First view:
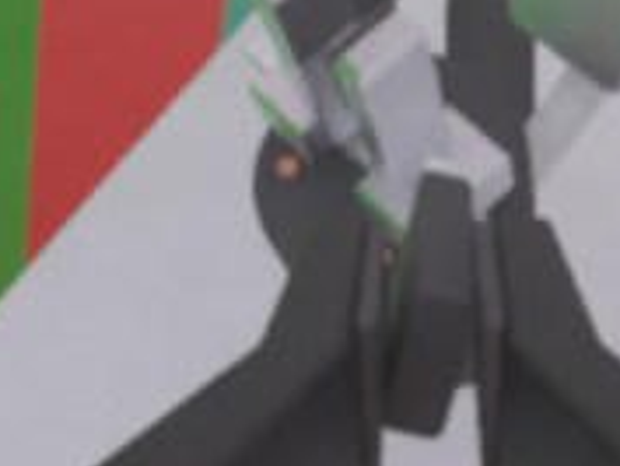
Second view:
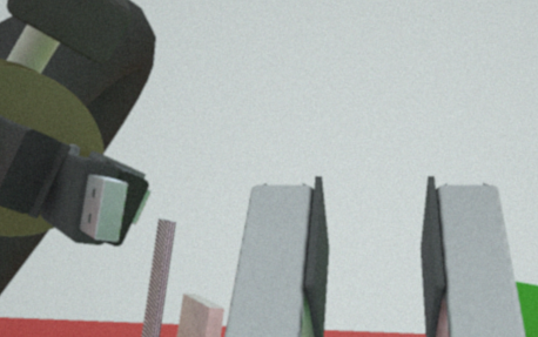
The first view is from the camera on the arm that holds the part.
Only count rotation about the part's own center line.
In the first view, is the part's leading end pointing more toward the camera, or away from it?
away
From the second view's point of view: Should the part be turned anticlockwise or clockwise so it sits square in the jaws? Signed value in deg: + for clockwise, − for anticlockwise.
14.1
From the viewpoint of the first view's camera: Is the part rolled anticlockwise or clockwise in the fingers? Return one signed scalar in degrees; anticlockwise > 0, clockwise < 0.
-14.1
